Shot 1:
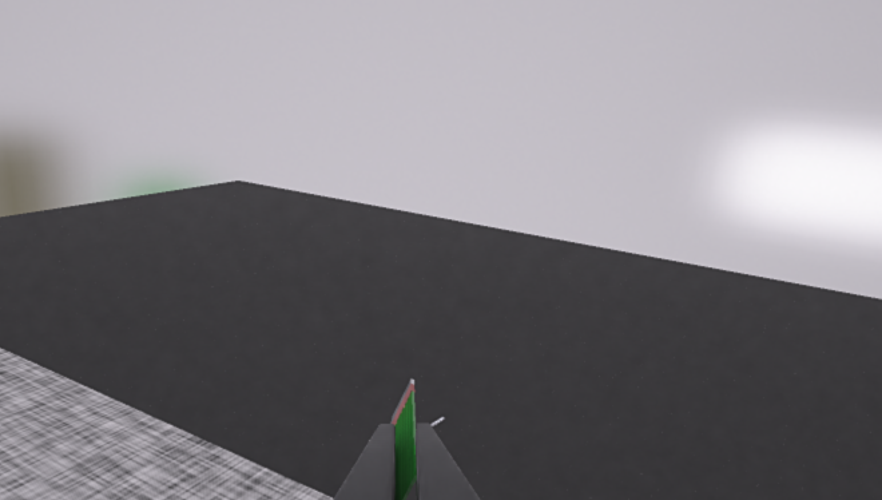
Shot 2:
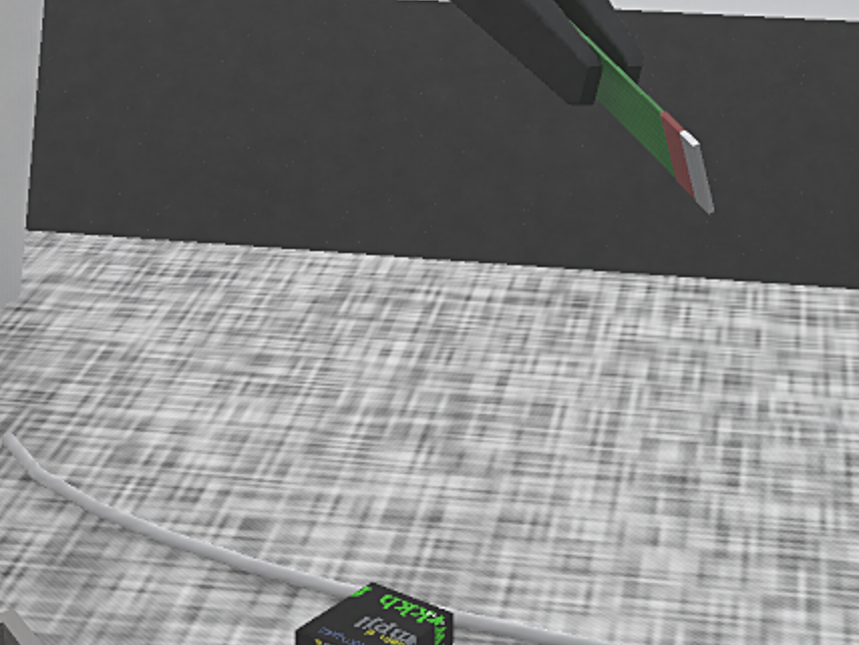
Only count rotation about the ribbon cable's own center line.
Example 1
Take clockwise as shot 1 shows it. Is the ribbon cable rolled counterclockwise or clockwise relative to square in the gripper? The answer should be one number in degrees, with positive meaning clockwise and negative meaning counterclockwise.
+26
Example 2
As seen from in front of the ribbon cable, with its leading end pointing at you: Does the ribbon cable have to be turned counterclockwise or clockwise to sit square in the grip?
clockwise
